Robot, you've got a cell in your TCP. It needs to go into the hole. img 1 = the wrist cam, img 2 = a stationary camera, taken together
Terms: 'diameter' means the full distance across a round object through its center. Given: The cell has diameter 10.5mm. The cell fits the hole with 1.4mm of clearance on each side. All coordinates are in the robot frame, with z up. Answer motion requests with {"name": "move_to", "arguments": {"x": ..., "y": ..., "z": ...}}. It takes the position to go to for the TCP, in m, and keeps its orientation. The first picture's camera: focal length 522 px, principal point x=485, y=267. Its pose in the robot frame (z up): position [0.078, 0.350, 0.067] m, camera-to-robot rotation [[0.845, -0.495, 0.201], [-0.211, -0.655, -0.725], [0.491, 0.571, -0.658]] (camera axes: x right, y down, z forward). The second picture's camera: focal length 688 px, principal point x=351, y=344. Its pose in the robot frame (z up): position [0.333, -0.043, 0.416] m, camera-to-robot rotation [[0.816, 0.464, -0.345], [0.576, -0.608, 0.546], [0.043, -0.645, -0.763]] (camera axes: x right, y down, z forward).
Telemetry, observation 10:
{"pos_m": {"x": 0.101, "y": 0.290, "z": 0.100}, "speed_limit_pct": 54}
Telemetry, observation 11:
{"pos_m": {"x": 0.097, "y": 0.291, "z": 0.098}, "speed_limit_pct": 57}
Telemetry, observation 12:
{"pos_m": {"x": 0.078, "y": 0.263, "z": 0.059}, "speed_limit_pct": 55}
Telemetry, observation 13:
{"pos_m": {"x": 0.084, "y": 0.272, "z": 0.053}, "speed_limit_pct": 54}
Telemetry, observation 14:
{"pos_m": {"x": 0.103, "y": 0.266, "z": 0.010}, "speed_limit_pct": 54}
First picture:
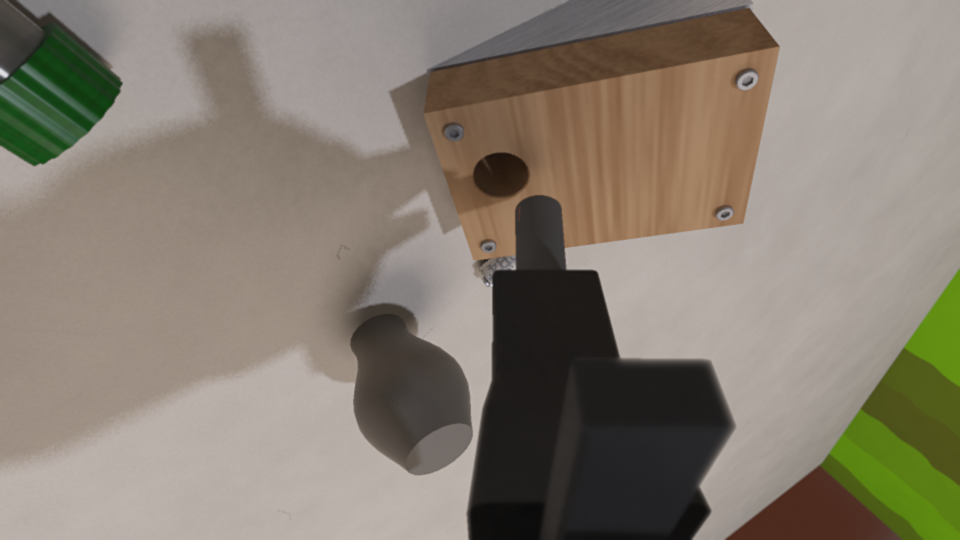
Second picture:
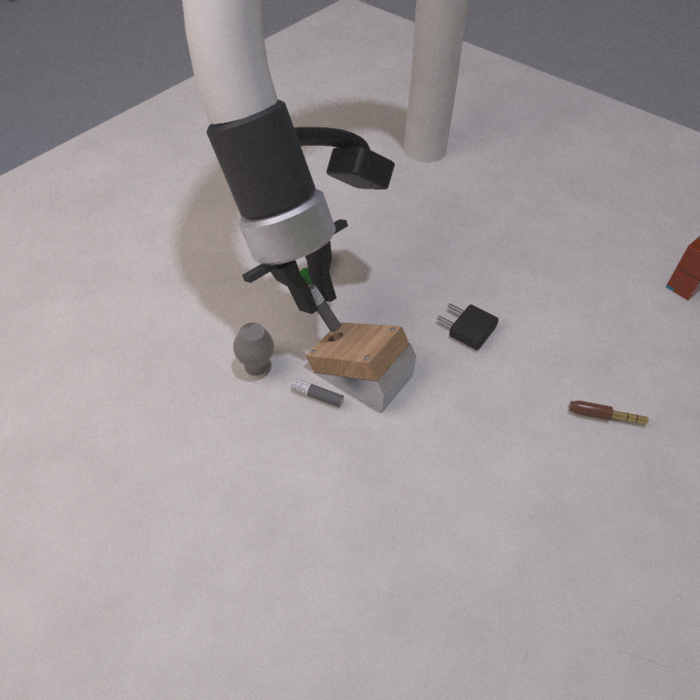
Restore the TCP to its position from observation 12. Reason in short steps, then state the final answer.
Now at {"x": 0.103, "y": 0.266, "z": 0.010}
Move by {"x": -0.025, "y": -0.003, "z": 0.049}
x: 0.103 - 0.025 = 0.078
y: 0.266 - 0.003 = 0.263
z: 0.010 + 0.049 = 0.059
Answer: {"name": "move_to", "arguments": {"x": 0.078, "y": 0.263, "z": 0.059}}
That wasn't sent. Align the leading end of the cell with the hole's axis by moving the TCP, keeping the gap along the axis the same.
{"name": "move_to", "arguments": {"x": 0.096, "y": 0.268, "z": 0.006}}
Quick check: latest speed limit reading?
54%
